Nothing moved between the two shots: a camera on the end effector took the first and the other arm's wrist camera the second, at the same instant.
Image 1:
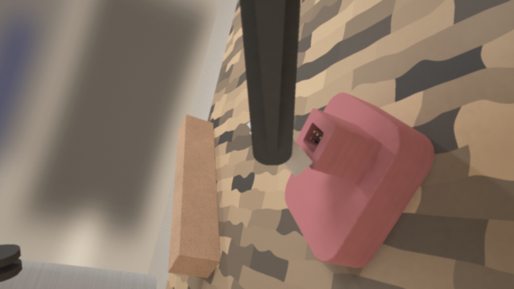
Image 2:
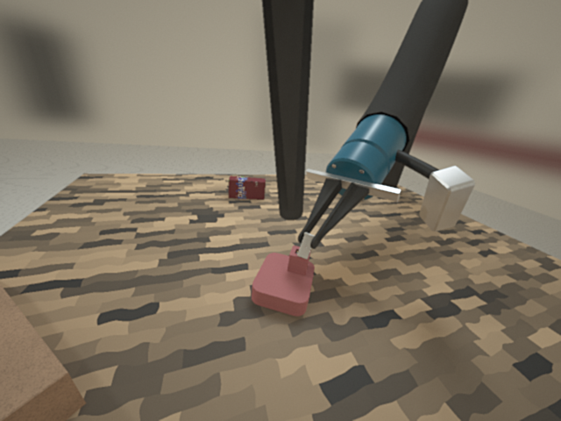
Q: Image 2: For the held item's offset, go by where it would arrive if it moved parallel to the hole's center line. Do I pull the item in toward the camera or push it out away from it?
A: Push it out away from the camera, 10.6 mm.
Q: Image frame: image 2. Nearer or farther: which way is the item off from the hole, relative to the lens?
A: Nearer
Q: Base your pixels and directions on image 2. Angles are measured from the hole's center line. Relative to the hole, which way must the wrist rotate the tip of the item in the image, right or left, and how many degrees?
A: Right, 10 degrees
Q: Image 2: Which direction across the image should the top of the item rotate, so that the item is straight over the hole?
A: Left
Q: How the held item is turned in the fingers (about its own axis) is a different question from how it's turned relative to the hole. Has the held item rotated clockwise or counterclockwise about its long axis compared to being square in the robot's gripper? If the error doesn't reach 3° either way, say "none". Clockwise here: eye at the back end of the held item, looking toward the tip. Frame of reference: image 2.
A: Counterclockwise
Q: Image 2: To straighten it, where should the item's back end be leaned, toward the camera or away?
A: It should be leaned toward the camera.
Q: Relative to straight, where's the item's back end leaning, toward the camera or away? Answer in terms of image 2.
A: It's leaning away from the camera.
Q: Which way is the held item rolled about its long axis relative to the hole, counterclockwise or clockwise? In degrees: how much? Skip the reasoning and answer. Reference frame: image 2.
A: Counterclockwise, 1°
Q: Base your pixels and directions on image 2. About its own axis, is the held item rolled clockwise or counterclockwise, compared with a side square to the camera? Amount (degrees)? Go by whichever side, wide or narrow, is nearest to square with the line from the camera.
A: Can't tell exactly from this view: probably between 11° clockwise and 28° counterclockwise. A closer look or another angle would help.
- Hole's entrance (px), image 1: (312, 137)
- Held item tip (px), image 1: (298, 162)
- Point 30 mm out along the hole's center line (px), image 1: (243, 113)
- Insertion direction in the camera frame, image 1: [0.87, 0.28, 0.40]
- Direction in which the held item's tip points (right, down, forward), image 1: [0.55, 0.58, 0.60]
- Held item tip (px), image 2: (302, 256)
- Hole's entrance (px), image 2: (300, 252)
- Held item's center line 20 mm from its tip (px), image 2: (308, 238)
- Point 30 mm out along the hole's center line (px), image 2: (304, 228)
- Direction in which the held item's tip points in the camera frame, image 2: [-0.34, 0.94, 0.03]
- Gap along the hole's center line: 2.6 mm
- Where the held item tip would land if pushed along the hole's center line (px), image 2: (301, 258)
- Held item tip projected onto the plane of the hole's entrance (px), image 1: (304, 164)
